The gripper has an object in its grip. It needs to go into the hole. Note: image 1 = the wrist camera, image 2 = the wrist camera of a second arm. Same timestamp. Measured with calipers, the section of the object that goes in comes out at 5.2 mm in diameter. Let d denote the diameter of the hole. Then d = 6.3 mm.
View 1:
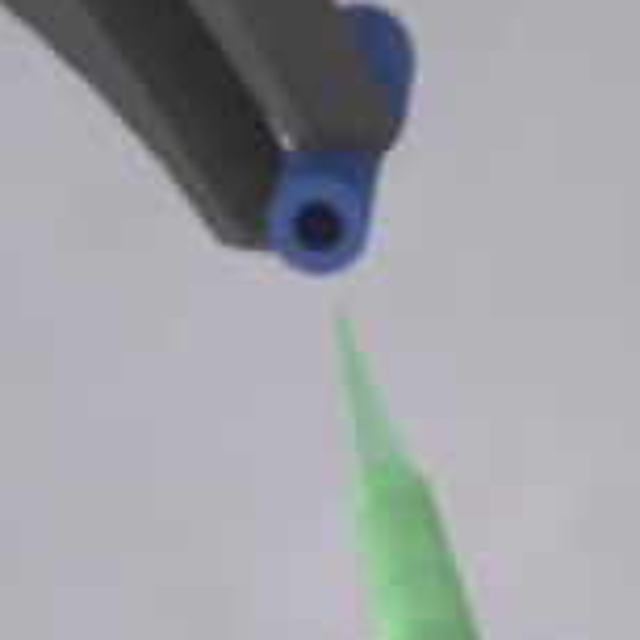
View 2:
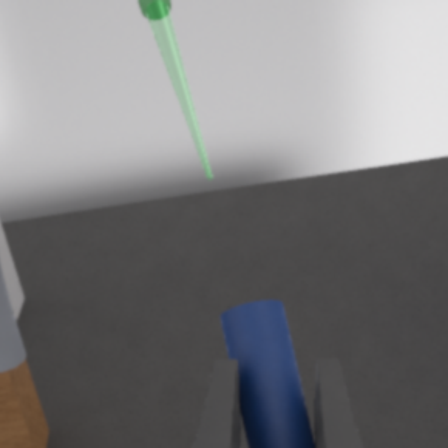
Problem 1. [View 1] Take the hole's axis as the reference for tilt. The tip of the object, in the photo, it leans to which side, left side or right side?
left

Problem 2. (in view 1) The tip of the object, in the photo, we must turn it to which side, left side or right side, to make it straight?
right

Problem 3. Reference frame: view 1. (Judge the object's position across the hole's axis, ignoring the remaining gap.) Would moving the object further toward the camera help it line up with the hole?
No

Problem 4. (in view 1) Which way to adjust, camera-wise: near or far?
Far.

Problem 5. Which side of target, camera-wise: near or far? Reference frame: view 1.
Near.

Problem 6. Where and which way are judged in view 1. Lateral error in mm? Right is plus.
4 mm

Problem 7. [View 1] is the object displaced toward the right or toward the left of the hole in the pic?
toward the right

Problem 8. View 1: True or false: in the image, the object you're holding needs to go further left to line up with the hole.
True
